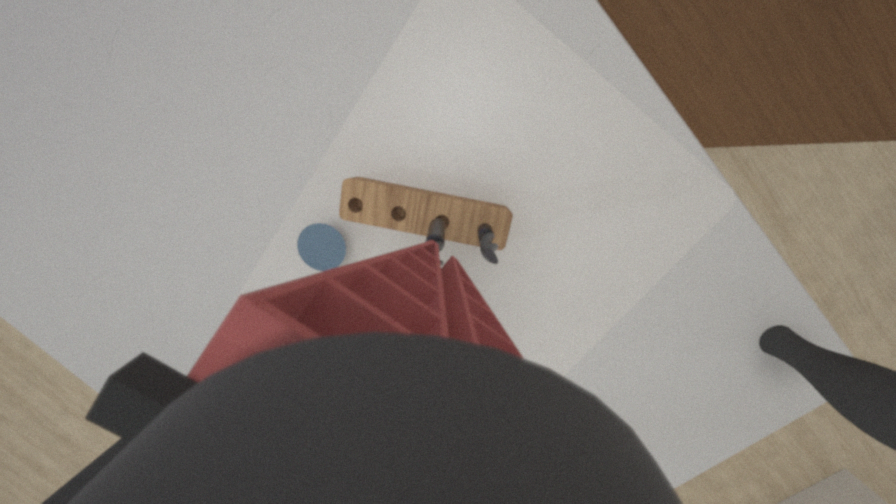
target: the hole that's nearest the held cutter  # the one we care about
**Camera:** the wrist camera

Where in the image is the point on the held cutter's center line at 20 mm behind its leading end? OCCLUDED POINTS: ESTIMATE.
(436, 233)
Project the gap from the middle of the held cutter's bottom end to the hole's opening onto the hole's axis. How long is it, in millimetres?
Hard to tell from nearly end-on: probably 0 to 28 mm. A look from the side would help.
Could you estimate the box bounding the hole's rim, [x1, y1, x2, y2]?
[433, 214, 449, 229]
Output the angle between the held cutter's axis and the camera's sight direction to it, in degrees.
14 deg
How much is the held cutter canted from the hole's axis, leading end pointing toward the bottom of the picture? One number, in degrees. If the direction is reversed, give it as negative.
-3
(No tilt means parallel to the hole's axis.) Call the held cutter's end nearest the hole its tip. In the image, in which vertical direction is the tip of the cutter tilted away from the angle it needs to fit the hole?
Up
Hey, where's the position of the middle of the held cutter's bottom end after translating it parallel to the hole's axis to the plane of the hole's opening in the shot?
(439, 220)
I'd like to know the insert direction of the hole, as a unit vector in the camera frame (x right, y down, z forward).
[0.05, -0.27, 0.96]
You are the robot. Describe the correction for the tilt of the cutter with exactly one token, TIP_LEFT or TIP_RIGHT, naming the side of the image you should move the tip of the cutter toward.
TIP_RIGHT
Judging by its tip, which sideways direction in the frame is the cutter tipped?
Left
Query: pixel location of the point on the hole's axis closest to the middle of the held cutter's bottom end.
(439, 228)
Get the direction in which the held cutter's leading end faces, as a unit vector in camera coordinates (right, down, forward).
[0.01, -0.32, 0.95]
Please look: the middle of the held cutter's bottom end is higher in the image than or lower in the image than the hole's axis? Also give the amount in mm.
Higher, 1.3 mm
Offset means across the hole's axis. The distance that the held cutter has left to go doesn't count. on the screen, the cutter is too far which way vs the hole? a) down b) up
b
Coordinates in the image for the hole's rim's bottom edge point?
(441, 230)
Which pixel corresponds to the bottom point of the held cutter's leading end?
(437, 232)
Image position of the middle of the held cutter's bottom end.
(437, 226)
